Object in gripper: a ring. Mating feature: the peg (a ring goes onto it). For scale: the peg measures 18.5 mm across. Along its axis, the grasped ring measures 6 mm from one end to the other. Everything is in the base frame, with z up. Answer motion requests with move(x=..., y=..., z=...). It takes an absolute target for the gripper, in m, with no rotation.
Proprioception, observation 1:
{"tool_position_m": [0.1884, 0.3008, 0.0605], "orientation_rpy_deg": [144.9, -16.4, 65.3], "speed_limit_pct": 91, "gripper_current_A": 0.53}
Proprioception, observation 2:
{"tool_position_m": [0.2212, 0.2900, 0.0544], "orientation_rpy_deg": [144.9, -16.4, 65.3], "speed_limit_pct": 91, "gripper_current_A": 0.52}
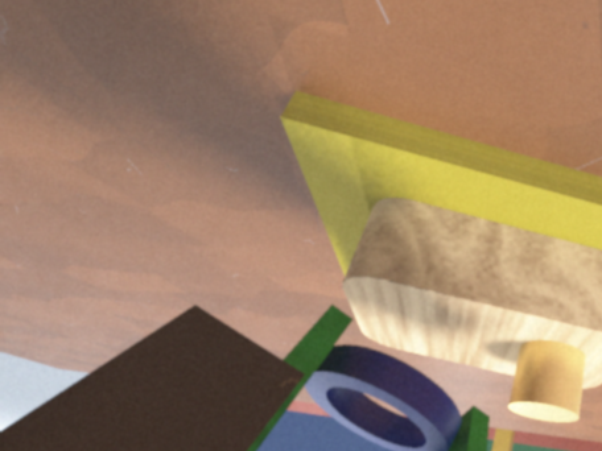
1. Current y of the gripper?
0.2900
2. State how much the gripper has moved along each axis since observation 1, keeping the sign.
[0.0328, -0.0108, -0.0061]
